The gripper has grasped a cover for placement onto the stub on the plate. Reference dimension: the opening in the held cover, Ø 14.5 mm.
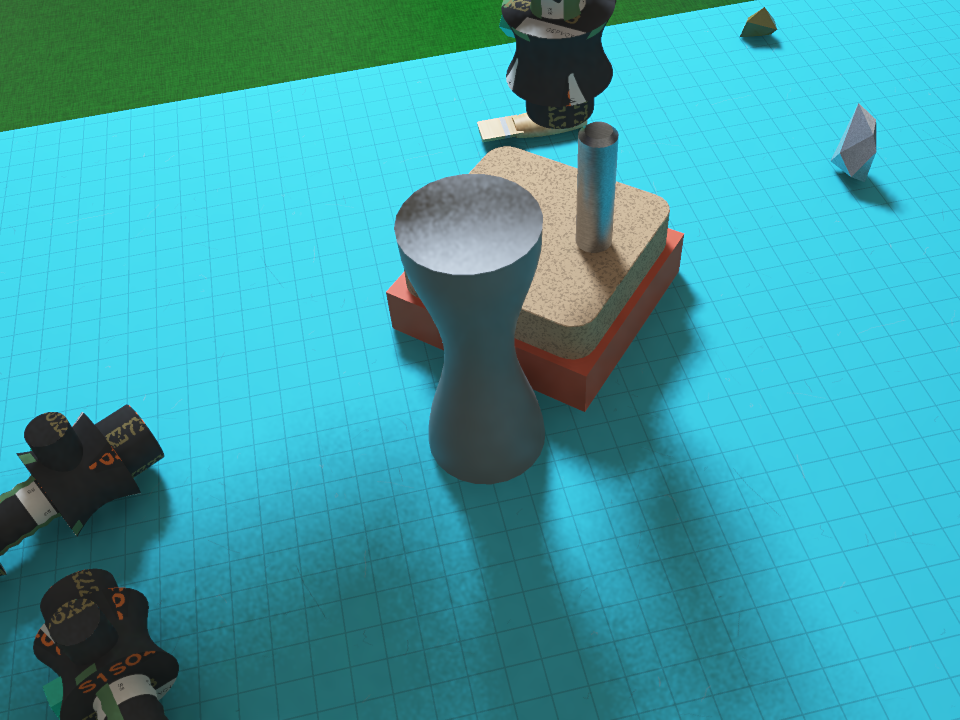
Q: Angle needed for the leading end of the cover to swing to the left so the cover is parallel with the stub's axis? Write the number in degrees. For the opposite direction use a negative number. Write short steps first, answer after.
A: Leading end at (560, 107)
30 mm back along its center line: (558, 29)
If it were straight, that would be at (560, 27)
The difference has a component of 2.1 px to the left
At about 3.22 px/mm, that's 2.1 / 3.22 = 0.7 mm
Its top leans asin(0.7 / 30) = 1° that way, so its leading end points to the right
Answer: 1
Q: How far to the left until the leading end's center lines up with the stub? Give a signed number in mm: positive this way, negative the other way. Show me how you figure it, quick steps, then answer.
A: Leading end at (560, 107), stub at (598, 130)
Gap along the axis ≈ 3.2 mm
Pushed straight on, it lands at (559, 115)
Its miss has a component of 39.1 px to the left
Scale that way ≈ 3.01 px/mm
Offset = 39.1 / 3.01 = 13.0 mm
Answer: -13.0
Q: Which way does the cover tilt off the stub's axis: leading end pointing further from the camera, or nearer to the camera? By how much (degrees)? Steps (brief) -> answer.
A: If it were straight, the cover would be seen about 54° from end-on
It's seen about 52° from end-on
Its top leans 54 - 52 = 2° nearer to the camera, so its leading end points further from the camera
Answer: Further, 2°
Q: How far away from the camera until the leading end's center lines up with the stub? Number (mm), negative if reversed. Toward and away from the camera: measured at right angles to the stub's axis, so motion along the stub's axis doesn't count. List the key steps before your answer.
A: Leading end at (560, 107), stub at (598, 130)
Gap along the axis ≈ 3.2 mm
Pushed straight on, it lands at (559, 115)
Its miss has a component of 14.1 px further from the camera
Scale that way ≈ 1.84 px/mm
Offset = 14.1 / 1.84 = 7.7 mm
Answer: -7.7
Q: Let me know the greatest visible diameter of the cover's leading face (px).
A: 68 px
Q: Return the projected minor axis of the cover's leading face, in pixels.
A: 42 px
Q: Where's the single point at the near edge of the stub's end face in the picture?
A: (598, 139)
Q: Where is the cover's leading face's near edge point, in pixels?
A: (559, 129)
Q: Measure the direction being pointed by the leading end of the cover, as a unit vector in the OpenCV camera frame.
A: [0.08, 0.62, 0.78]
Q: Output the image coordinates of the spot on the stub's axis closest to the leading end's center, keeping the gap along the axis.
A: (599, 122)
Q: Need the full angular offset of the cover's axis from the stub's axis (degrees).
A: 2°
